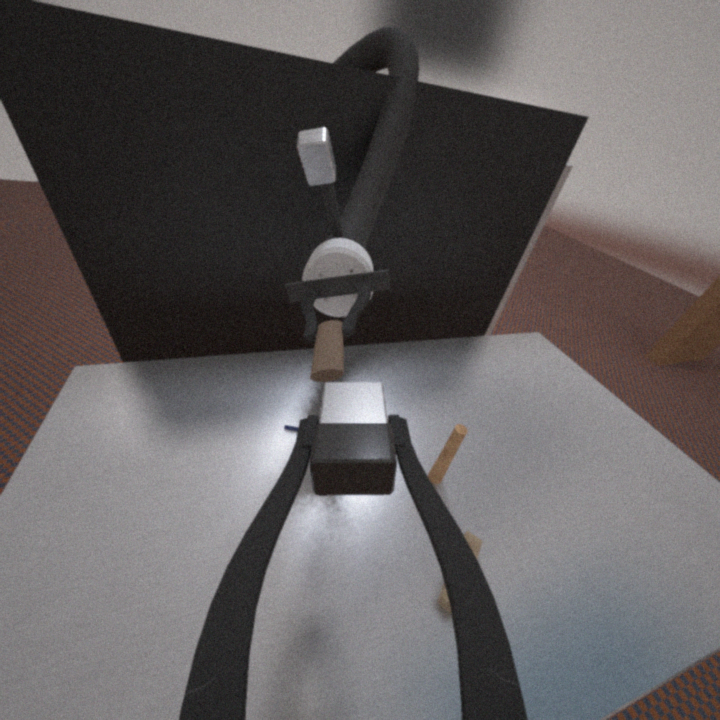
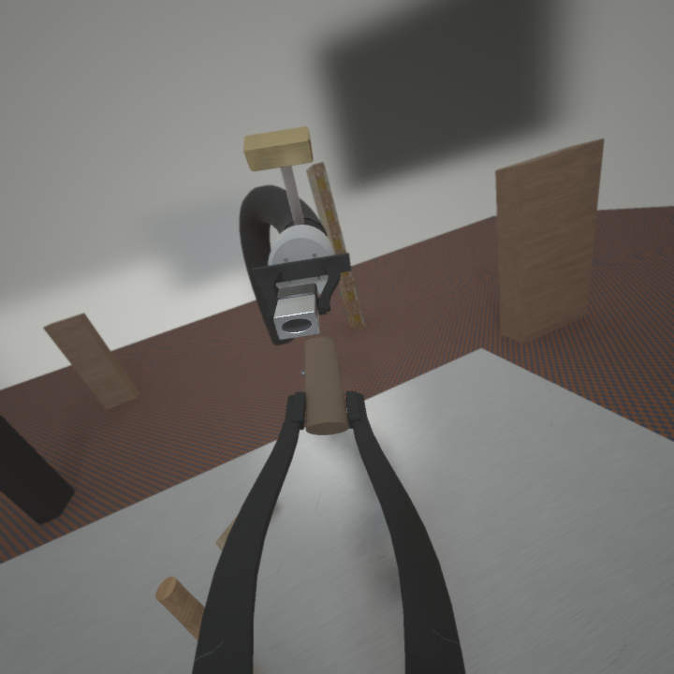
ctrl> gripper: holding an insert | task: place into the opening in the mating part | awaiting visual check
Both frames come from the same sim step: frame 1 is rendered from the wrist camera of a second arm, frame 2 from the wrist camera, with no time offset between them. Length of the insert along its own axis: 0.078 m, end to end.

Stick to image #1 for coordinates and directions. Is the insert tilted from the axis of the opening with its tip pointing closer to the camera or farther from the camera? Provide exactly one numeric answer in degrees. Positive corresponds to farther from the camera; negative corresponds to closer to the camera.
-1.3
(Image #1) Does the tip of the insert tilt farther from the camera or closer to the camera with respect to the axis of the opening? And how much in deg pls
1.3 degrees closer
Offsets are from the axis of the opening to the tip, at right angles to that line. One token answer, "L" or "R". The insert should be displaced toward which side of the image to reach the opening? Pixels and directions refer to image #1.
R
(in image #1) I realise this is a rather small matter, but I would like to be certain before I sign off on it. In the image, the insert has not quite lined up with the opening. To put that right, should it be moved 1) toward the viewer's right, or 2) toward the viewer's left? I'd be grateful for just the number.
1
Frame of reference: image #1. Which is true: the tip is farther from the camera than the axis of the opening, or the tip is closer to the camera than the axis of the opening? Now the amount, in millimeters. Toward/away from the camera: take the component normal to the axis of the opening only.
4 mm farther
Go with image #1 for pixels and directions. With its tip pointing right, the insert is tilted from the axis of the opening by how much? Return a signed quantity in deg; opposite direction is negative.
1.9
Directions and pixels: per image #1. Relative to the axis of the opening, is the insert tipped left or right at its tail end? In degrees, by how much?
1.9 degrees left
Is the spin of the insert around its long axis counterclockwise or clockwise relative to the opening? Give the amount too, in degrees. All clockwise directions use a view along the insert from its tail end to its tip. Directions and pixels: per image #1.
8.6 degrees clockwise
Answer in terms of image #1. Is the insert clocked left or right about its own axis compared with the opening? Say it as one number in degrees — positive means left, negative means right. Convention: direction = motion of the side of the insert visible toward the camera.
8.6
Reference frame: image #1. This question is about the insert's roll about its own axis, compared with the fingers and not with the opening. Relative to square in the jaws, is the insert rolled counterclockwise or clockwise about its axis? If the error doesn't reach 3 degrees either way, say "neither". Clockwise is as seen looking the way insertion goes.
neither
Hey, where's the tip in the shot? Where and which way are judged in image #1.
(326, 375)
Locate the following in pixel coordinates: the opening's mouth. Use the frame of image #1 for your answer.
(353, 396)
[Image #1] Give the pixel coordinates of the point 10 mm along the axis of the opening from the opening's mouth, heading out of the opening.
(353, 386)
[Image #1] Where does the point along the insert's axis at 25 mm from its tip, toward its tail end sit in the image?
(328, 356)
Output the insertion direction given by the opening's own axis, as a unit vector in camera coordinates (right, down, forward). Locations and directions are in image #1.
[0.02, 0.53, -0.85]
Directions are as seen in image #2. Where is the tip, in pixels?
(319, 342)
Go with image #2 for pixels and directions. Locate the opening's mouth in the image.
(296, 326)
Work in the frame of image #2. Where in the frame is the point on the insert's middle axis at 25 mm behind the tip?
(321, 364)
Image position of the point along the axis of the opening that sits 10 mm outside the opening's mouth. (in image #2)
(296, 332)
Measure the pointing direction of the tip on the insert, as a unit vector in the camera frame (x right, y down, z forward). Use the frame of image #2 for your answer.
[-0.10, -0.54, 0.83]
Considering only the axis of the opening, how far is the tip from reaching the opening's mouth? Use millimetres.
25 mm
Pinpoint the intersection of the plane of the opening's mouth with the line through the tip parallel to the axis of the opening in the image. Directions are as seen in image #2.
(319, 325)
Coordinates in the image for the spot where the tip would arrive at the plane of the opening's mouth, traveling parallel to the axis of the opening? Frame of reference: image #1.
(323, 400)
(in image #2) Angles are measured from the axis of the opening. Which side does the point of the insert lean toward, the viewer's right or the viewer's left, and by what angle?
The viewer's left, 2.2°
